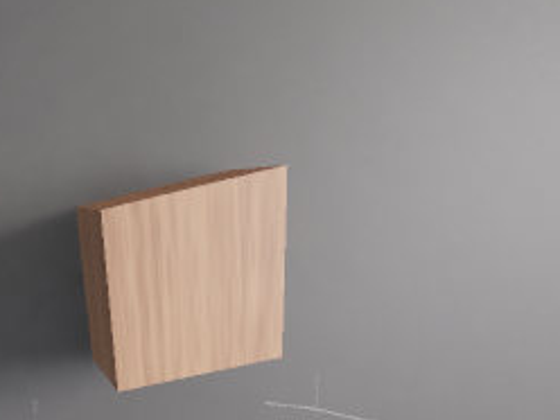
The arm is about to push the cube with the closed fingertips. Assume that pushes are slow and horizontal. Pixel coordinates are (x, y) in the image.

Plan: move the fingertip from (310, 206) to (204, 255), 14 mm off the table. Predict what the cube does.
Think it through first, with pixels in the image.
In the image, it goes mostly left.
The center of mass is at (173, 278). Projected to the push's height, it's at (165, 274).
The push's line passes through the center of mass.
Pushing left, through the center of mass, slides it with almost no turn.
Answer: It slides along with almost no turn.
